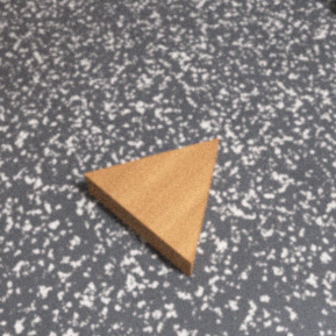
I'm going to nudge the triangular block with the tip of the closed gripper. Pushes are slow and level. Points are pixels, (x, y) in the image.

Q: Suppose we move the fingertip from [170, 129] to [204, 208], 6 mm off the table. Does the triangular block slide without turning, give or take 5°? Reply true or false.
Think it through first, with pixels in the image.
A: In the image, it goes mostly down.
The center of mass is at [164, 197].
The push's line passes right of the center of mass.
Pushing down, right of the center of mass, turns it clockwise.
Answer: false
